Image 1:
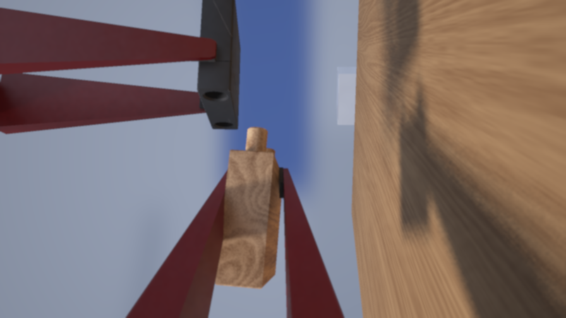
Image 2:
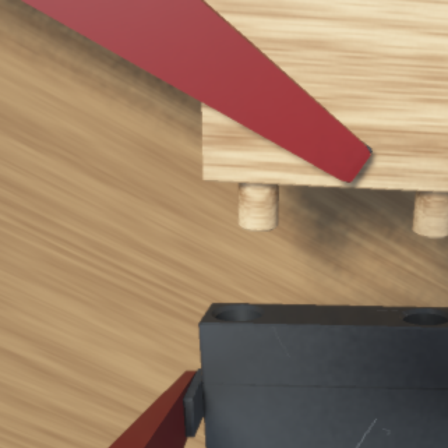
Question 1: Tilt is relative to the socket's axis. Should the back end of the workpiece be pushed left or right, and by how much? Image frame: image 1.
Right, 4°

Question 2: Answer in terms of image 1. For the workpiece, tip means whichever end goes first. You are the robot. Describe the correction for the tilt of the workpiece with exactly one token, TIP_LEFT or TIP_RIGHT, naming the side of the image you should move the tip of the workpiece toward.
TIP_LEFT

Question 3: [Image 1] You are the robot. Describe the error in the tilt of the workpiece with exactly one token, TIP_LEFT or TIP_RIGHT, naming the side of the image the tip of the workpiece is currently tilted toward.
TIP_RIGHT

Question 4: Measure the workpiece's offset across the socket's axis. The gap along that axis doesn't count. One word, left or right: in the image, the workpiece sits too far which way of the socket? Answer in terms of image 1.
right

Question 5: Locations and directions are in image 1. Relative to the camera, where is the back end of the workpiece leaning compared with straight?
Away from the camera
